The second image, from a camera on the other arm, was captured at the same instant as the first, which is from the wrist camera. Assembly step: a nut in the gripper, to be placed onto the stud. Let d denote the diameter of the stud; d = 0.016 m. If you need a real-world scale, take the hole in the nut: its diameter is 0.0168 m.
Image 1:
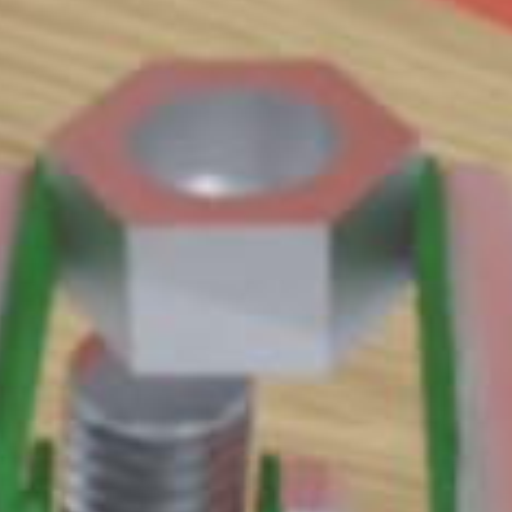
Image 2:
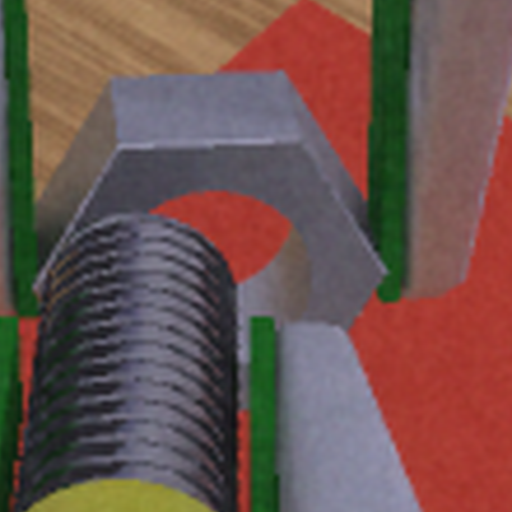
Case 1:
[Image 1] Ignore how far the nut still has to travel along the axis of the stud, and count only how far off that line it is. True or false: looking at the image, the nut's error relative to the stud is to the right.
True
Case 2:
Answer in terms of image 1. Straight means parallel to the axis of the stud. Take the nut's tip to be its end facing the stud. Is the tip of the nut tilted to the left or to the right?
The tip is tilted to the right.
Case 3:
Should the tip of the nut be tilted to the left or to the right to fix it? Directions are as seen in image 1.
The tip should be tilted to the left.
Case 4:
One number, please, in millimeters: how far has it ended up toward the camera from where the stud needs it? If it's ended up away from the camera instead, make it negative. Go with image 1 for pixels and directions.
-3 mm
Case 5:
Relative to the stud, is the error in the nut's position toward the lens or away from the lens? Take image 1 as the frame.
Away from the lens
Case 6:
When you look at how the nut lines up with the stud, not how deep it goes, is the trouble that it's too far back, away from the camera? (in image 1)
Yes
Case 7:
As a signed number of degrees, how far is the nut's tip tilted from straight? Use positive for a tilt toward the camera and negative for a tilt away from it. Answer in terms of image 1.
+1.7°
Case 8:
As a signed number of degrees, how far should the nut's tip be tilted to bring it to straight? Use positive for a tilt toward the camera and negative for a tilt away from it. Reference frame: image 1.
-1.7°
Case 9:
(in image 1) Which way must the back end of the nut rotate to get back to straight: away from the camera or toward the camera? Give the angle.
Toward the camera, 1.7°
